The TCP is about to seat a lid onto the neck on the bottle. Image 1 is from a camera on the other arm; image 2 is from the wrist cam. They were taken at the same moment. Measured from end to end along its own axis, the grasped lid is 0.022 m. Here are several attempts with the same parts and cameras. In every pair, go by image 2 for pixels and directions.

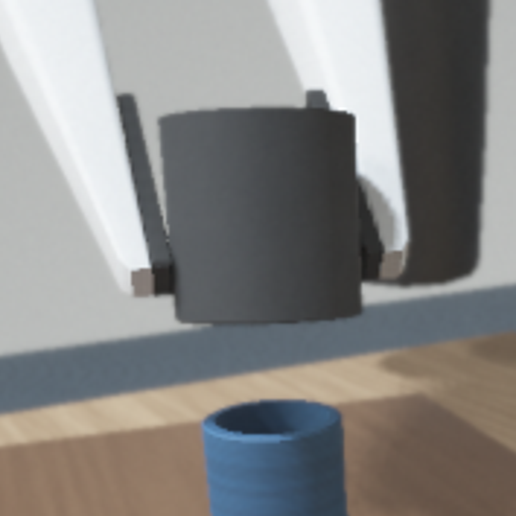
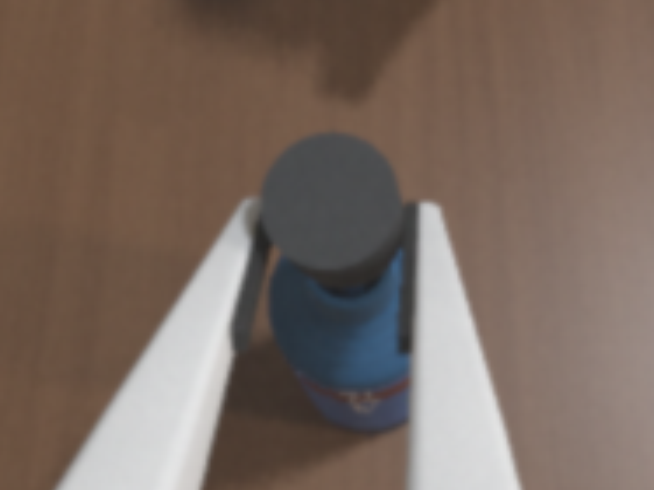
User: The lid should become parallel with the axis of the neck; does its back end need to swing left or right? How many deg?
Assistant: 4° right
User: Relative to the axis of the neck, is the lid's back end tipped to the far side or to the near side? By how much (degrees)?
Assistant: 7° to the near side
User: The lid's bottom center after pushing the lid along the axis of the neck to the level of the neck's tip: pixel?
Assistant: [349, 247]
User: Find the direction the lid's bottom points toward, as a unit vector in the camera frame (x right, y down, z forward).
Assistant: [0.01, 0.32, 0.95]

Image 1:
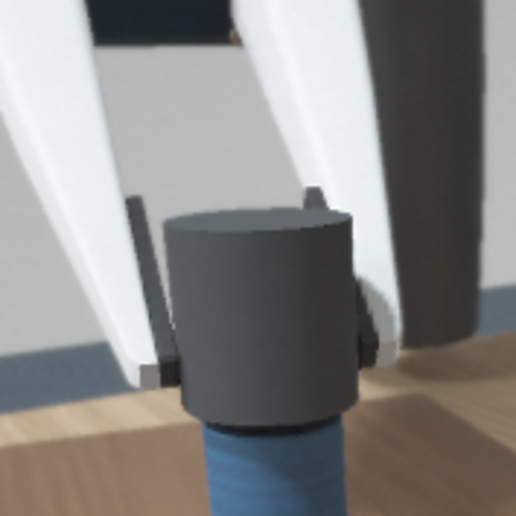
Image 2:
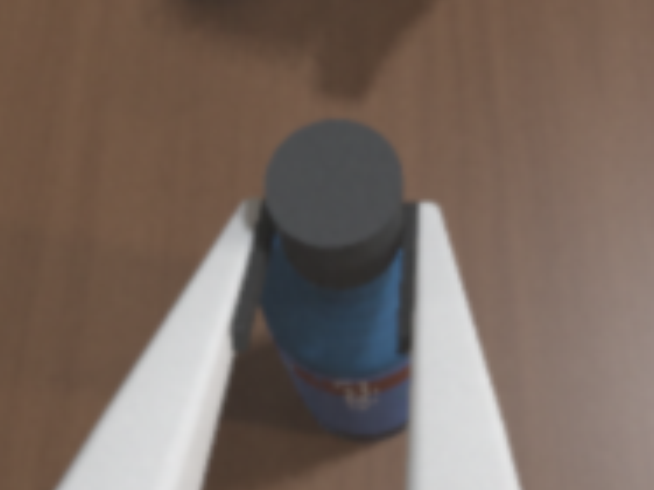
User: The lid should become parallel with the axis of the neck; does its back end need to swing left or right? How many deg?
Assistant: 0°
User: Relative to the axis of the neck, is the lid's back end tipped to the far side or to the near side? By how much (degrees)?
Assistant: 0°
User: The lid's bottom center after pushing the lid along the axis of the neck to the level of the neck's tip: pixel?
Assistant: [343, 234]
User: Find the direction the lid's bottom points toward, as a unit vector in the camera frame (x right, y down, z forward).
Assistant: [-0.02, 0.48, 0.88]

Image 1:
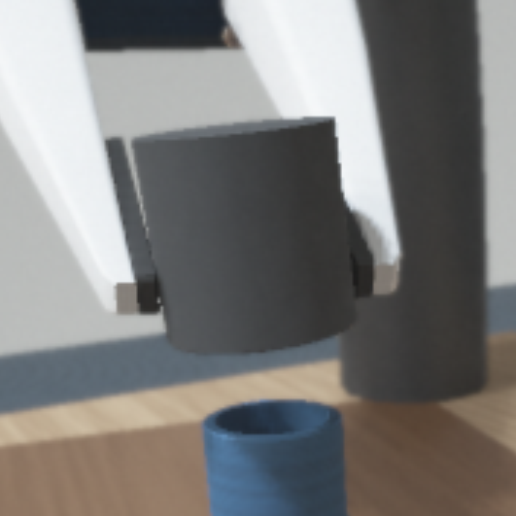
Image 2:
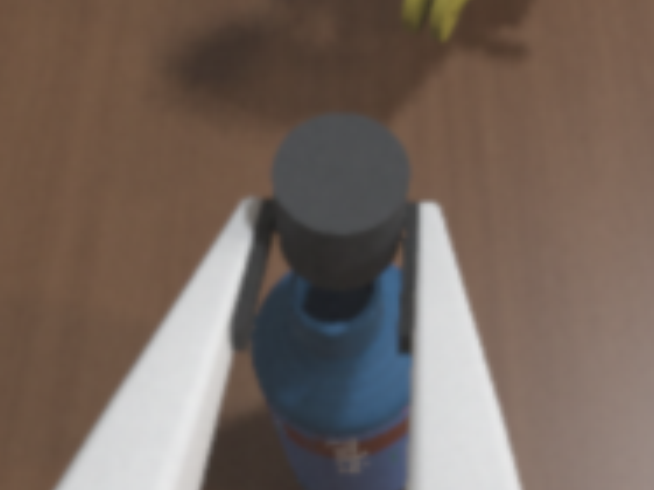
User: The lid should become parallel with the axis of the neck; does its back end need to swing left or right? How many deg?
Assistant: 4° left
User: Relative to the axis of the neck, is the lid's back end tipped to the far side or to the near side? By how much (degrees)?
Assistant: 1° to the near side
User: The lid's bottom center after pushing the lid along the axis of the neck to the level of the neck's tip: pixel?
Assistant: [344, 261]
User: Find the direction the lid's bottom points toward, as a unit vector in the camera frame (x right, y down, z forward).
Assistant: [-0.09, 0.56, 0.82]

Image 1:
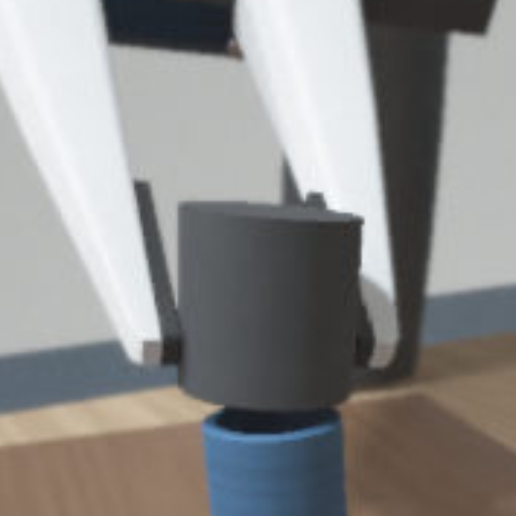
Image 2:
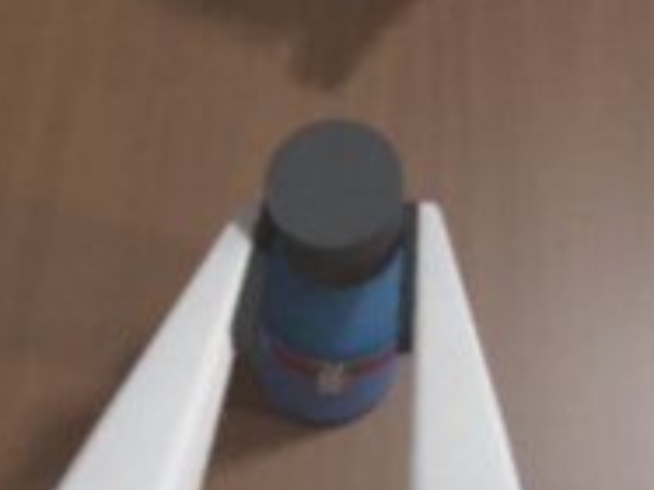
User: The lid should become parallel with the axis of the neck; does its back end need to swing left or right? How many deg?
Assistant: 6° right
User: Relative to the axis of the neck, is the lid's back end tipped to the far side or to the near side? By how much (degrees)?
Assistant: 1° to the near side
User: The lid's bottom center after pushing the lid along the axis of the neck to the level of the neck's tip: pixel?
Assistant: [342, 235]
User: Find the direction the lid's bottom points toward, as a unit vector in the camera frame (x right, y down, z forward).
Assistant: [-0.02, 0.48, 0.88]

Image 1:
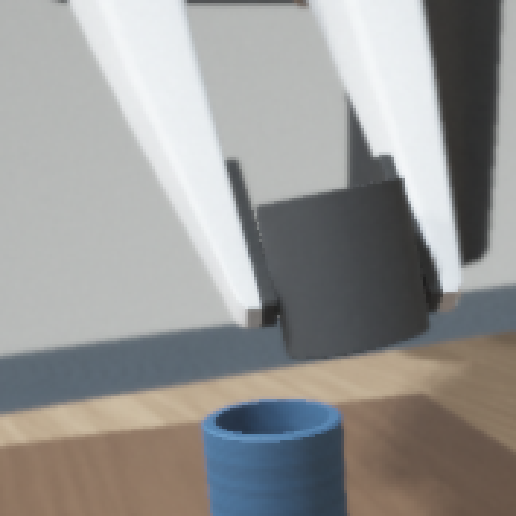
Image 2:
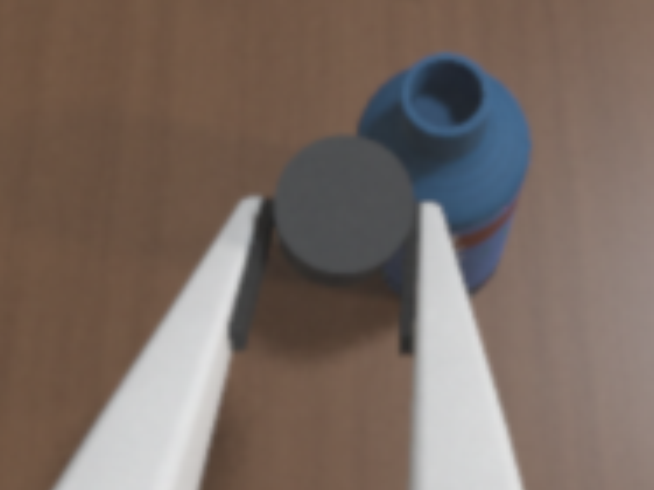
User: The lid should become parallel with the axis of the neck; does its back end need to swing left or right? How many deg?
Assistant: 7° left
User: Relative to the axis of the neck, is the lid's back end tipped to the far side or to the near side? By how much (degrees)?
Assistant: 8° to the near side
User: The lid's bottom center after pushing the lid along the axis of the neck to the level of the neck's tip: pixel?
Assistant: [339, 228]
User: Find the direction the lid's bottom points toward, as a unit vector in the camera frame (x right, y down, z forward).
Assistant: [-0.15, 0.29, 0.95]

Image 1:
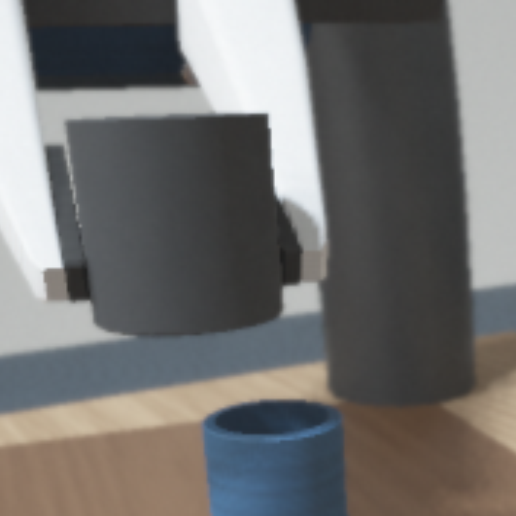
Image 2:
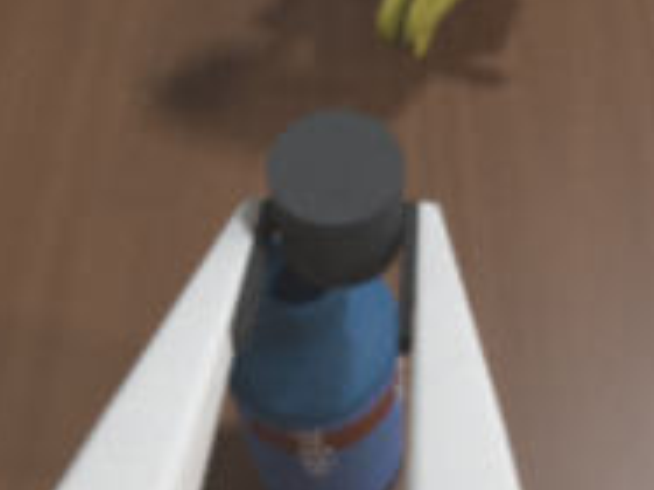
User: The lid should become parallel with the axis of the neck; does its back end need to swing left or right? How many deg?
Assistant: 0°
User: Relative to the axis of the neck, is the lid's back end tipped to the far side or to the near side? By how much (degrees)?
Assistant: 1° to the near side
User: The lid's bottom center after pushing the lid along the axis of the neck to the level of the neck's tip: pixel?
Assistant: [346, 269]
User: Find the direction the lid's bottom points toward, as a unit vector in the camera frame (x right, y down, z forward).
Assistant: [-0.03, 0.62, 0.79]
